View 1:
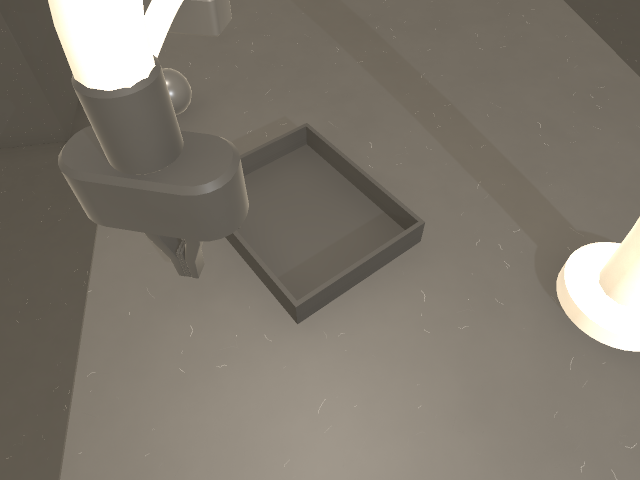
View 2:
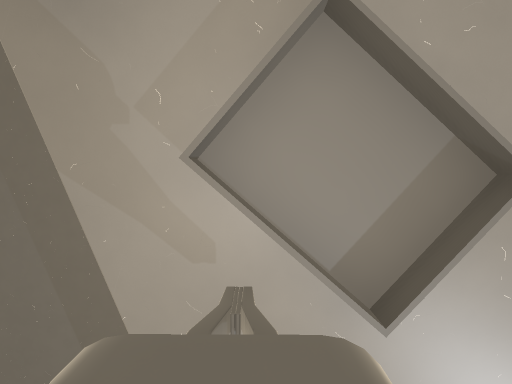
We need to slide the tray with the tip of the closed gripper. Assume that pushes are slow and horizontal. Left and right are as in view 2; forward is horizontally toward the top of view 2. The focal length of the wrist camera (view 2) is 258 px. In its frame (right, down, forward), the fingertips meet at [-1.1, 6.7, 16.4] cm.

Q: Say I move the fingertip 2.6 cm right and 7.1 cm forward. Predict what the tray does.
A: It slides, and turns clockwise by about 15° (seen from above).

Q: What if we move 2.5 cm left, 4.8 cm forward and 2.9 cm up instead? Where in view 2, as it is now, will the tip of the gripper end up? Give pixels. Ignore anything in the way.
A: [185, 235]

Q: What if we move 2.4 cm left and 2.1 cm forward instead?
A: [201, 264]

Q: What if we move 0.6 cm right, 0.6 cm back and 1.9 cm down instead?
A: [249, 292]
